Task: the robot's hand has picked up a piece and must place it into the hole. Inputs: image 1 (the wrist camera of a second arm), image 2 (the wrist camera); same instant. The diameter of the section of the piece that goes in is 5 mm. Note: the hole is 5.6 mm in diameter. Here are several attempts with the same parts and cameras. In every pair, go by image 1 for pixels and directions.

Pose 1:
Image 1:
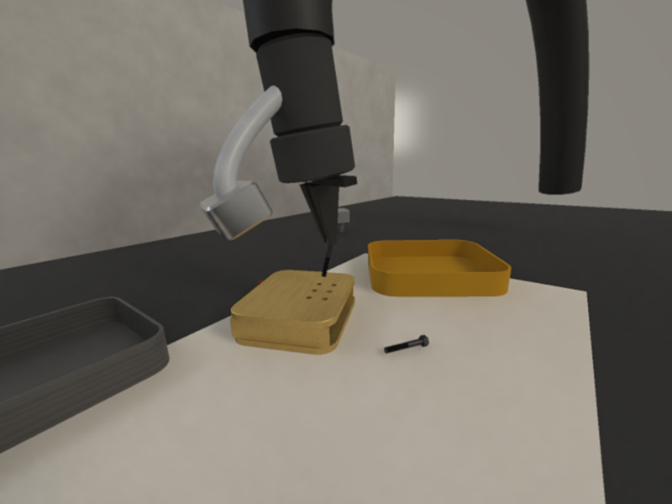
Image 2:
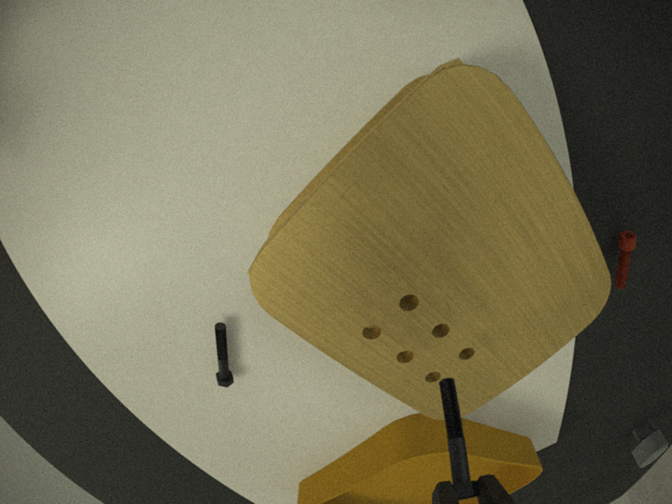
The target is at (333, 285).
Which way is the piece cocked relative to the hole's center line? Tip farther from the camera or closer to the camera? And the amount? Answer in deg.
closer, 7.5°

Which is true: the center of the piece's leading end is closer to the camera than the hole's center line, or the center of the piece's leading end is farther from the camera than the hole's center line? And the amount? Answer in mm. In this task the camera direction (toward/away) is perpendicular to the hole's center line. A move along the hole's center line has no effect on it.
closer, 5.0 mm
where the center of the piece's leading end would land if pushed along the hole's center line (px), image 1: (324, 287)

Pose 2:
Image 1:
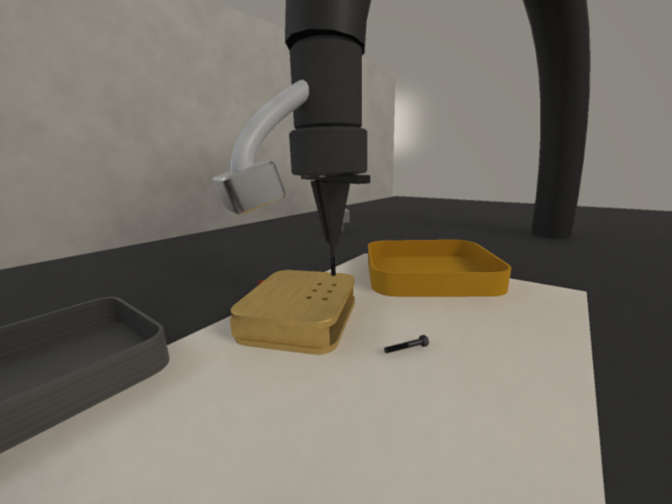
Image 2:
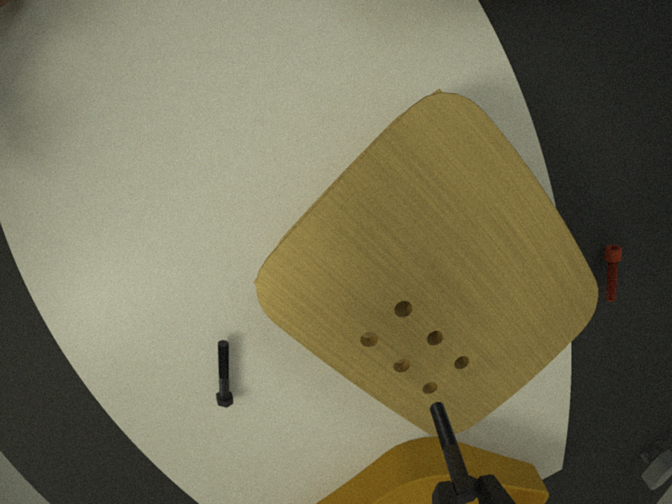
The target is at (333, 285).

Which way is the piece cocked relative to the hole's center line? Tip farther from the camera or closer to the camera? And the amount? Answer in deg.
0.0°

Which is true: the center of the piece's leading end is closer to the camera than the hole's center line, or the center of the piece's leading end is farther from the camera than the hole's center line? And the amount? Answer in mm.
0.0 mm
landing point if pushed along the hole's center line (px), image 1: (333, 285)

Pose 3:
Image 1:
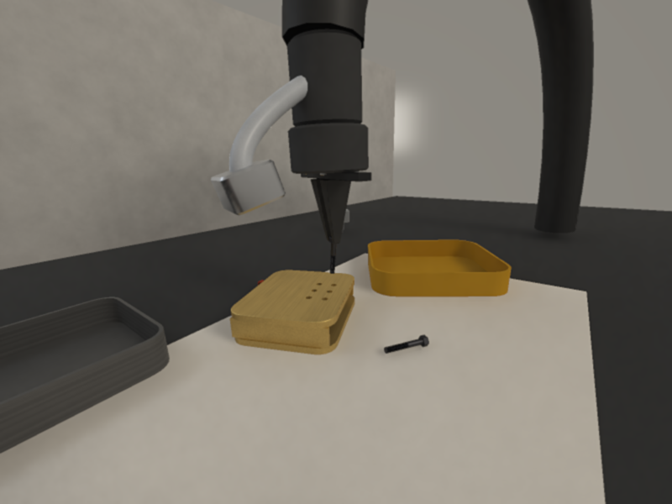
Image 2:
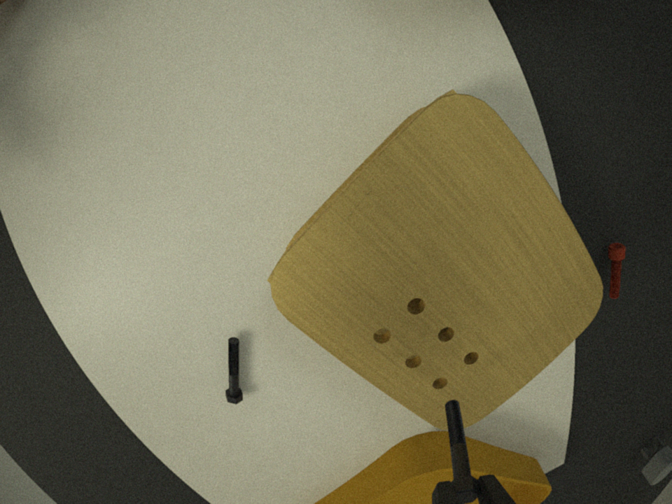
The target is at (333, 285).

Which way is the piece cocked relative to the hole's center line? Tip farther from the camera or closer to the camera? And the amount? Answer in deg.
farther, 7.6°

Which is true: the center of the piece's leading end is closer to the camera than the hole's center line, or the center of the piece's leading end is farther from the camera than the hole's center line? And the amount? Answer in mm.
farther, 0.5 mm
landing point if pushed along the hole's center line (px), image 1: (332, 284)

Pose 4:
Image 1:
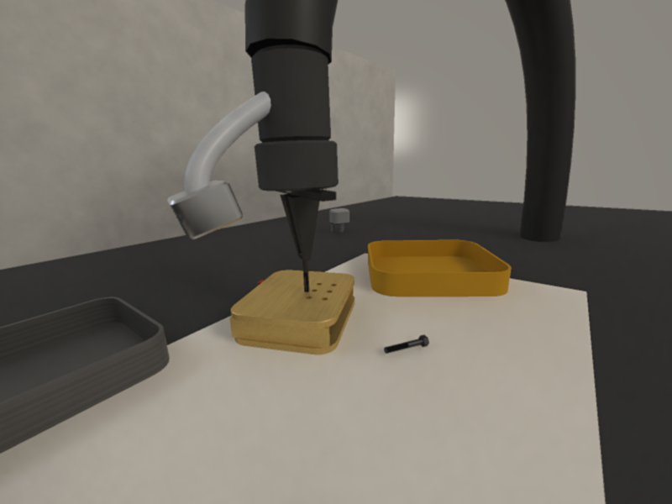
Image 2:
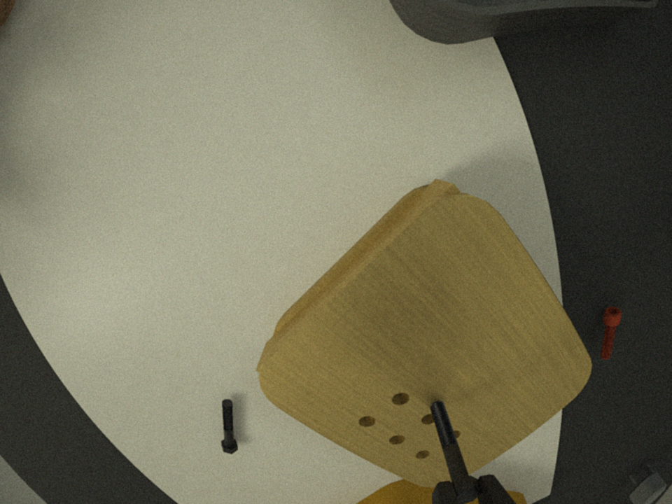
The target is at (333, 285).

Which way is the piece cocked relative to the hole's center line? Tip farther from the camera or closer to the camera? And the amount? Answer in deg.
0.0°

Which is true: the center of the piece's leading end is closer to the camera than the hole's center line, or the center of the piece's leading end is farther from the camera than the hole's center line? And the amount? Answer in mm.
closer, 12.3 mm
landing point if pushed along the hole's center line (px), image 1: (306, 291)

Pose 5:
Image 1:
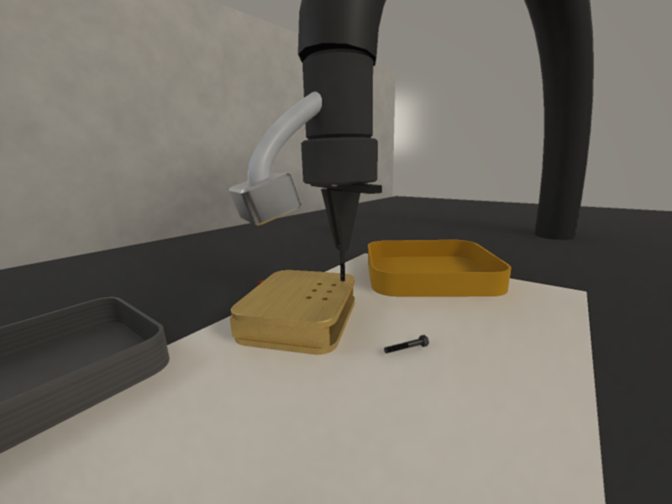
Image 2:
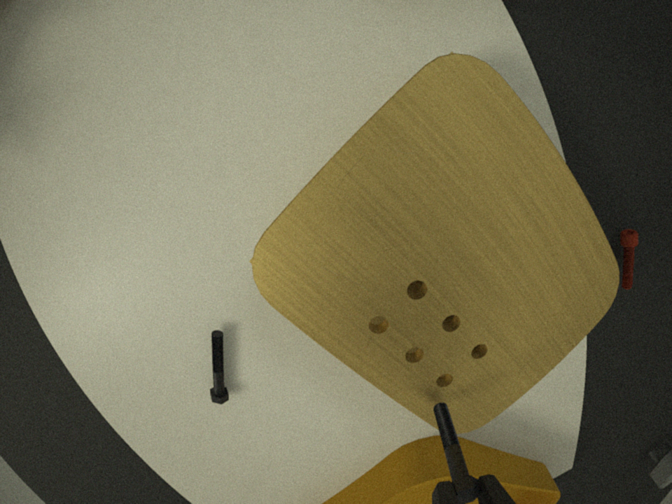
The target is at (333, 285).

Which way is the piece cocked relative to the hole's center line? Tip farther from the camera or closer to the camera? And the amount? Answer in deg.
farther, 2.3°

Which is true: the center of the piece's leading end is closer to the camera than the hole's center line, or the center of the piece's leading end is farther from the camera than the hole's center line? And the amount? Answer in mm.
farther, 4.5 mm
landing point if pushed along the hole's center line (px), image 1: (342, 283)
